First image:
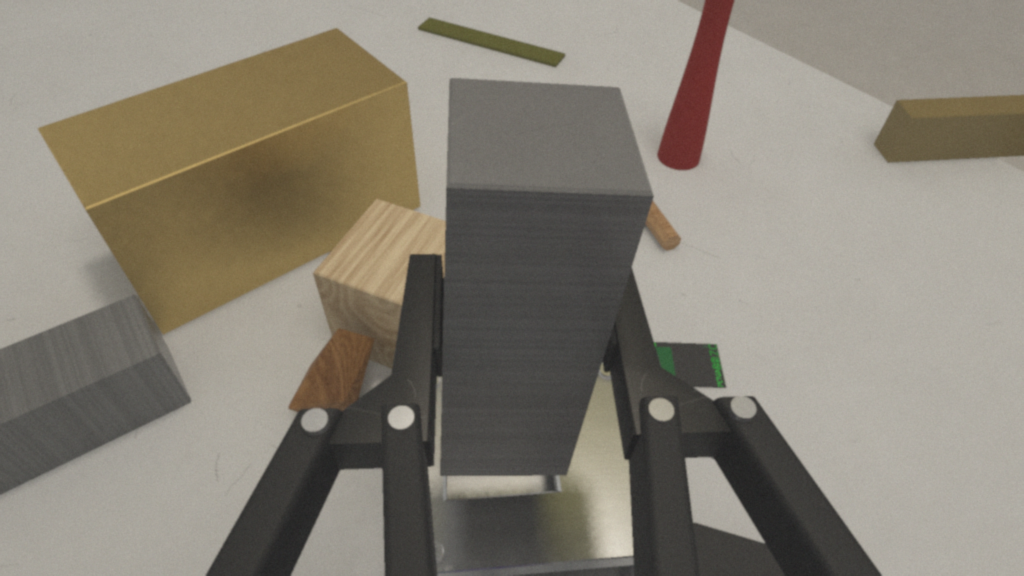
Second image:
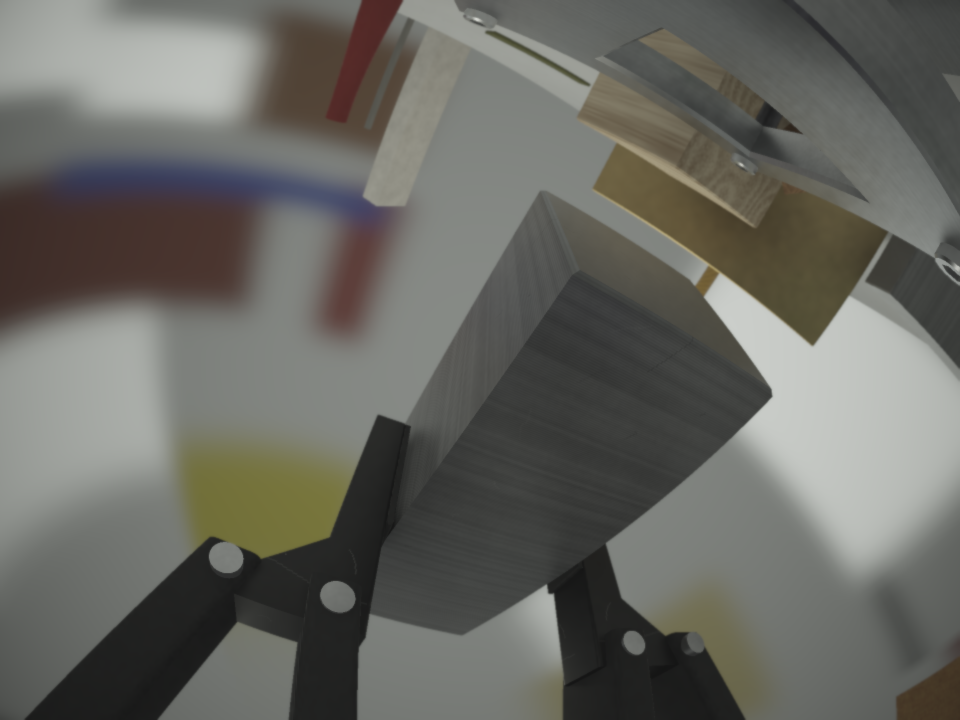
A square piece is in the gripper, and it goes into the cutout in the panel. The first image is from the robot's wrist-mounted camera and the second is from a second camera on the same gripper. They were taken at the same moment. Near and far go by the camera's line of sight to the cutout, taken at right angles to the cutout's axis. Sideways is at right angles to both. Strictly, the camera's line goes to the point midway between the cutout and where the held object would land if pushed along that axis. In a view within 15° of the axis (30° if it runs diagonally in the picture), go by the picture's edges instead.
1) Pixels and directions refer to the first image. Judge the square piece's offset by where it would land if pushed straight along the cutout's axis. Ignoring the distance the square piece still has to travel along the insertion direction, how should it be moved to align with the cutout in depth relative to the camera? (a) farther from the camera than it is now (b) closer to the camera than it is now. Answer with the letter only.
a
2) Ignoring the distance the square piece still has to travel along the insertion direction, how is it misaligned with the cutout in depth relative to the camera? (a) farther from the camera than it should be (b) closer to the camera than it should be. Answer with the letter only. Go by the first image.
b
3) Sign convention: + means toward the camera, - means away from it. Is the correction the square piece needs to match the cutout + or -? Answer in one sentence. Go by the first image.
The correction is -.
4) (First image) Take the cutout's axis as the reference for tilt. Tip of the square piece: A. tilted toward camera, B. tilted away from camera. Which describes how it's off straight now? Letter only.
A
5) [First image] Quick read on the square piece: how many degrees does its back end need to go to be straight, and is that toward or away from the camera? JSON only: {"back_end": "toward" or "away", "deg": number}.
{"back_end": "toward", "deg": 2.3}
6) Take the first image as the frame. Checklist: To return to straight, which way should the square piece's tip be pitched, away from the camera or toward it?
The tip should be pitched 2.3° away from the camera.
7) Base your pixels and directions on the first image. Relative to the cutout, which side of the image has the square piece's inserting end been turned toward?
Left
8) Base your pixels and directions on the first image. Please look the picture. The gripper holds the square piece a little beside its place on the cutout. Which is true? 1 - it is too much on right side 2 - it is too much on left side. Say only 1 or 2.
1
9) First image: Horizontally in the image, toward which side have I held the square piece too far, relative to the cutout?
The right.
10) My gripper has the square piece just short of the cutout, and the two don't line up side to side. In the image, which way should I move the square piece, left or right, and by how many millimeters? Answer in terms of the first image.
Left, 1 mm
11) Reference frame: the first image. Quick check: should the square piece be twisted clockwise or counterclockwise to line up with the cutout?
counterclockwise
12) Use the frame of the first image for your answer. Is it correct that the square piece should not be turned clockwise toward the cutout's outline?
Yes
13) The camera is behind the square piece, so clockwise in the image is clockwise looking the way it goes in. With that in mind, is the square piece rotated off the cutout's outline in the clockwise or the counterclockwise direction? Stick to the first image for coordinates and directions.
It's rotated off in the clockwise direction.
